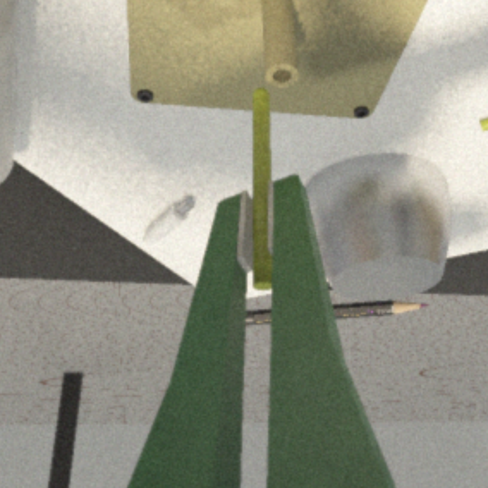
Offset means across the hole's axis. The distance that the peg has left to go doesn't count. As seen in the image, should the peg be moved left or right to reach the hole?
Right
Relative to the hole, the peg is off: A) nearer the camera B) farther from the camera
B
